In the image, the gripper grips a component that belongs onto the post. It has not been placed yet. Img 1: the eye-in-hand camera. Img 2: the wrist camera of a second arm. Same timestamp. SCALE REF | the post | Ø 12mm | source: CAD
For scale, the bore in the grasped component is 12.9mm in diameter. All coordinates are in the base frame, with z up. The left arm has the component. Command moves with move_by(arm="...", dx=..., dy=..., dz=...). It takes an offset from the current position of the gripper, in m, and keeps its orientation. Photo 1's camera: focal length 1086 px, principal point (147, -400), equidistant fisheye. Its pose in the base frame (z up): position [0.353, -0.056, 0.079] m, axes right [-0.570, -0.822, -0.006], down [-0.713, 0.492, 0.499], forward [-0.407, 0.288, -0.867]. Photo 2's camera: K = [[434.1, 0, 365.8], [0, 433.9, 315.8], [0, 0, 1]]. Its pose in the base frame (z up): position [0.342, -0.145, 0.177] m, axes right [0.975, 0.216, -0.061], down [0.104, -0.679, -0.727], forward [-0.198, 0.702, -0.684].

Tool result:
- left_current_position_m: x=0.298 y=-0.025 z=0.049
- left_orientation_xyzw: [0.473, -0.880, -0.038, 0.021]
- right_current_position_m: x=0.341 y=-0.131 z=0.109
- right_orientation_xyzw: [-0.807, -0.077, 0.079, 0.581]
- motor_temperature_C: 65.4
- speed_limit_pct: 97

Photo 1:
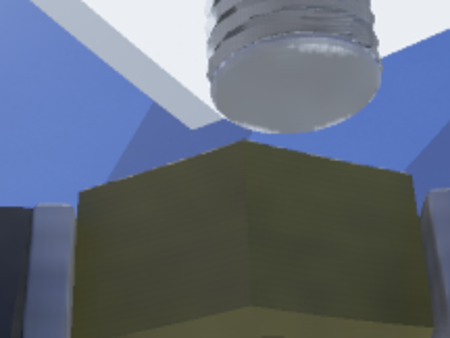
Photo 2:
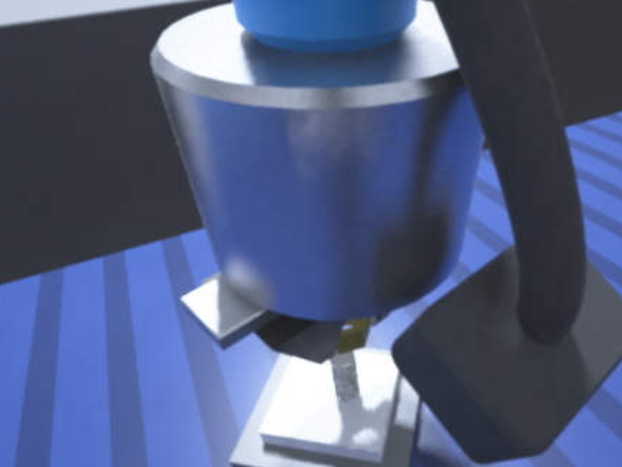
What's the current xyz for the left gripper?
x=0.298 y=-0.025 z=0.049
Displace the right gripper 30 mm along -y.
move_by(arm="right", dx=0.000, dy=-0.030, dz=0.000)
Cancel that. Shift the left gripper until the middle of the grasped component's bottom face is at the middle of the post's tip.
move_by(arm="left", dx=-0.001, dy=-0.004, dz=-0.010)
